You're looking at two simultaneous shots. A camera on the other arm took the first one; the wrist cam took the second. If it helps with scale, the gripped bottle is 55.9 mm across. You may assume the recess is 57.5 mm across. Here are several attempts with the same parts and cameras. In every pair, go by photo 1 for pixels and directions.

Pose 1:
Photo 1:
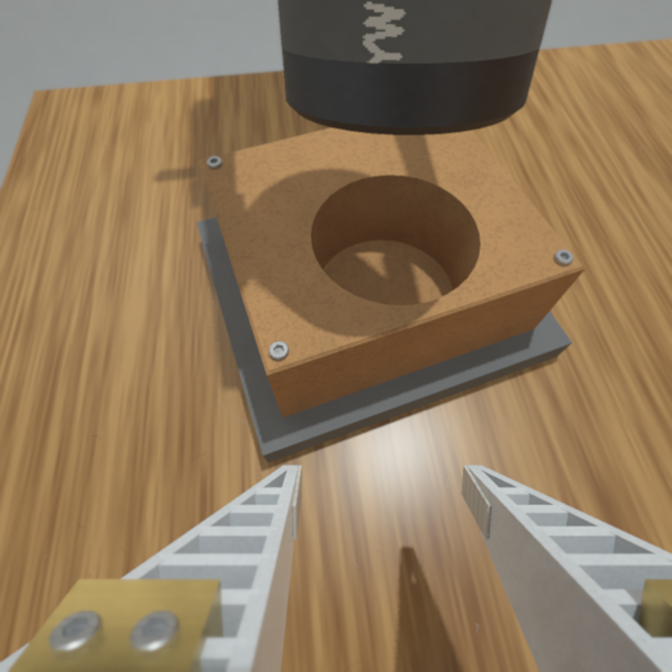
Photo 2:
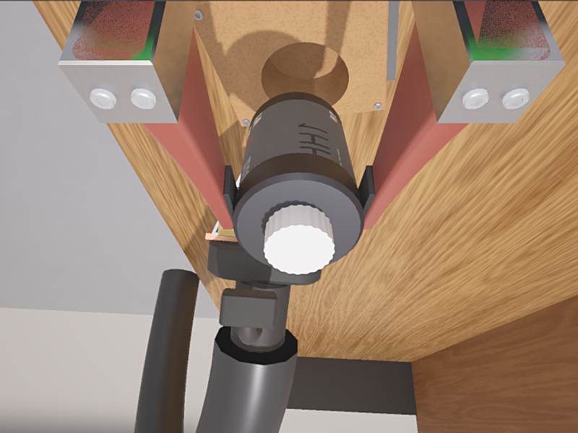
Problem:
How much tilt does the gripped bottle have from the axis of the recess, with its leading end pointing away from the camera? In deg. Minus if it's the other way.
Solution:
-20
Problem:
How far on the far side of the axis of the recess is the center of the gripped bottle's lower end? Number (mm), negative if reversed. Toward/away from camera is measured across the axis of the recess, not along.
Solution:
-1.5
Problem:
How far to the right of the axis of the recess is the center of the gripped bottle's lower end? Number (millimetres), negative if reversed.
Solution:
-3.9

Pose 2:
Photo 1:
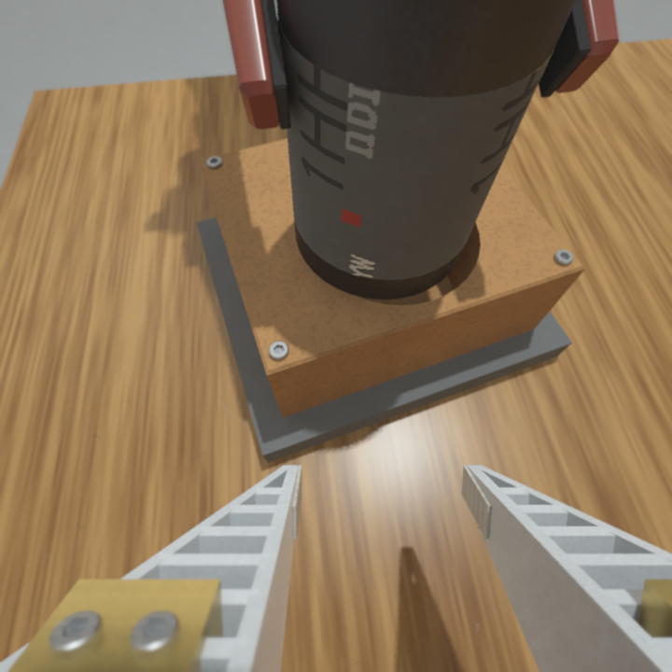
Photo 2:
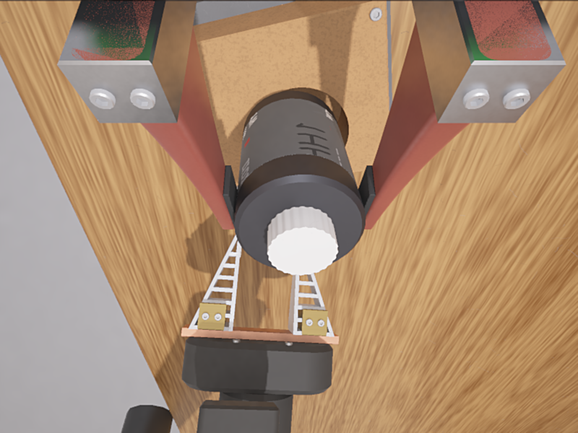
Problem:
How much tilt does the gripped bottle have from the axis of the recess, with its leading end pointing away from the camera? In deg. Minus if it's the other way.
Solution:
0
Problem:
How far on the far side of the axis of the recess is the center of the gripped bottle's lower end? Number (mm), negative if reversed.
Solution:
-1.6
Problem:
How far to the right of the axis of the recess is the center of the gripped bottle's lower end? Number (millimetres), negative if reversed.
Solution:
-5.7

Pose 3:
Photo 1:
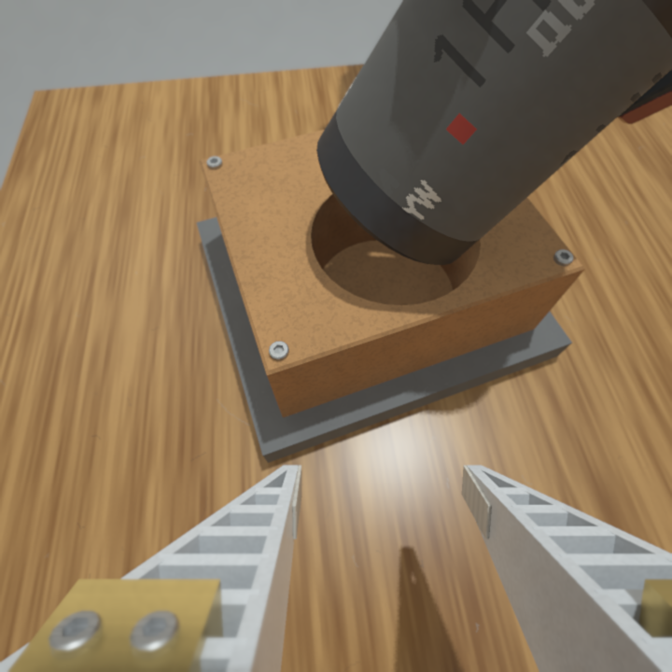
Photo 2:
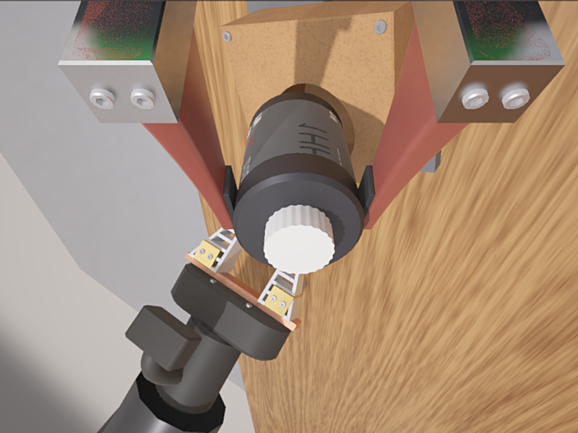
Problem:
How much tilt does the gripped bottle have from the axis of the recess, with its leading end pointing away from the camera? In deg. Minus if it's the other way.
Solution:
-17
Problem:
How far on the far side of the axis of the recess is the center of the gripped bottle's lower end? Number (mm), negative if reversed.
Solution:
+0.7
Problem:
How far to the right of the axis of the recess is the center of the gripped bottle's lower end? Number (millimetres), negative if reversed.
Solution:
-3.3

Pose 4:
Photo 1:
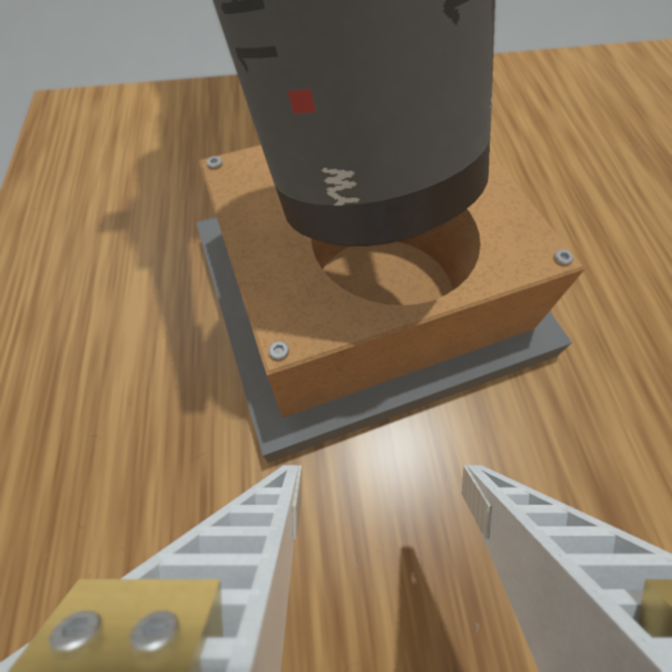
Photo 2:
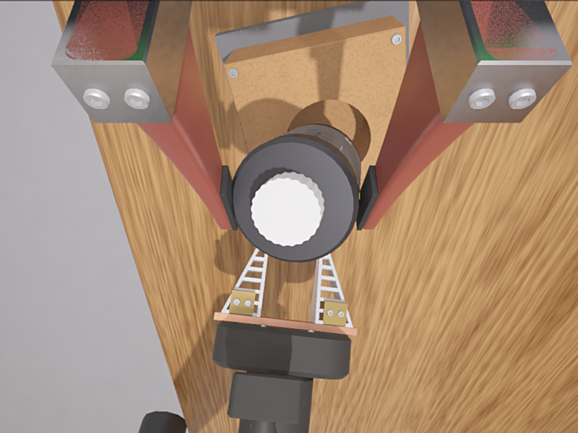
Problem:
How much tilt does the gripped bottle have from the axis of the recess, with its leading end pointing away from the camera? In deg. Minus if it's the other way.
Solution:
-14
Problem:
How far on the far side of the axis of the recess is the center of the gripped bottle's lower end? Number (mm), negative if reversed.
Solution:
-8.8
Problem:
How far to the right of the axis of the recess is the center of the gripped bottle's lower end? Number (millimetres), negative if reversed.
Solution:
-5.8

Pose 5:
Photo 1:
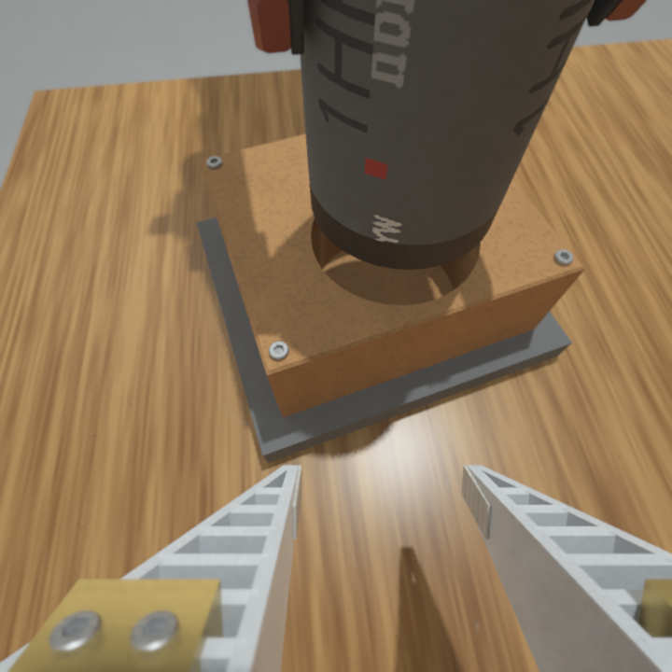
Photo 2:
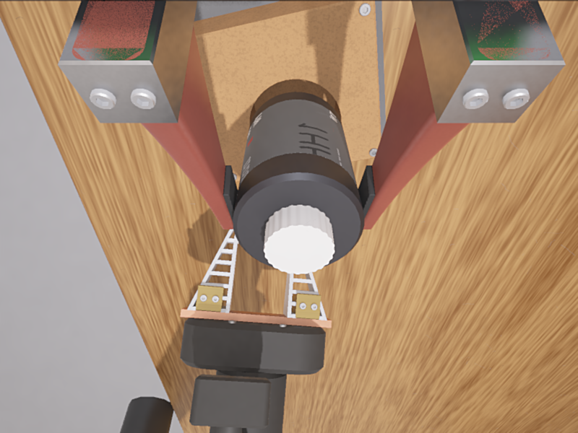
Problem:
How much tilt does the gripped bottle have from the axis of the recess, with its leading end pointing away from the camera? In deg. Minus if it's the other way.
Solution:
0
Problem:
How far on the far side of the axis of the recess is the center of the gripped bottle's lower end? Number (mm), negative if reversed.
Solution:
0.0
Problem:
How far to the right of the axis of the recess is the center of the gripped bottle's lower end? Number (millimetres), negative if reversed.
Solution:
0.0

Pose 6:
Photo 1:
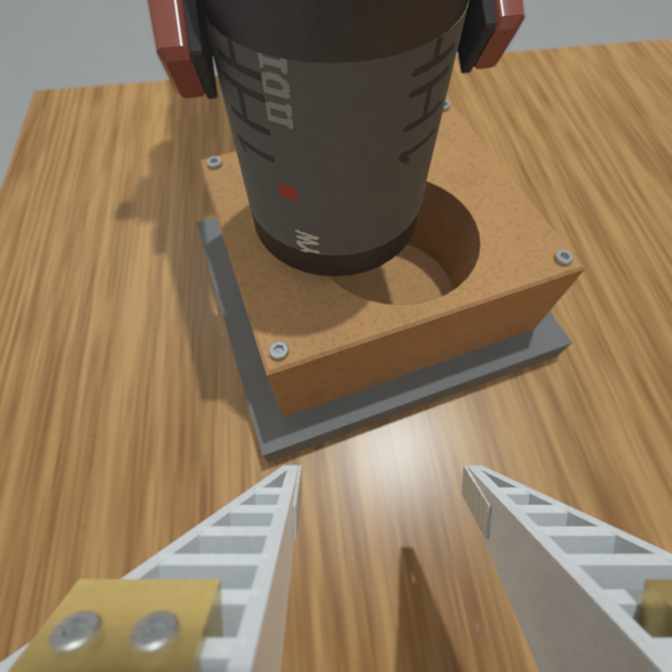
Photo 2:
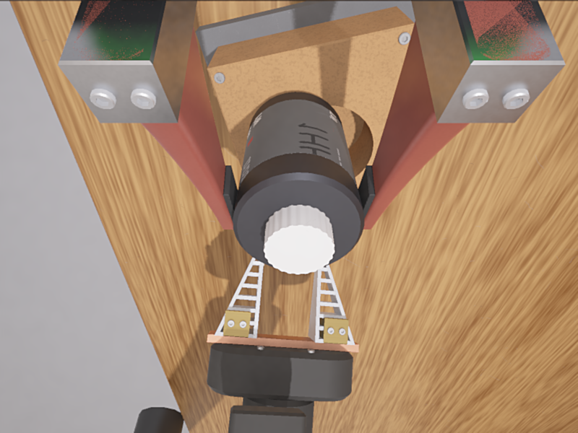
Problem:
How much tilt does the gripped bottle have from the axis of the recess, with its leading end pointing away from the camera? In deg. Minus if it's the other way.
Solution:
0
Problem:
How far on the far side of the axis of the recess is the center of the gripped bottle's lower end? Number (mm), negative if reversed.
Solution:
+5.3
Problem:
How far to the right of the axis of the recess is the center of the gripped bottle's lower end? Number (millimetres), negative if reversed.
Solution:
-21.0
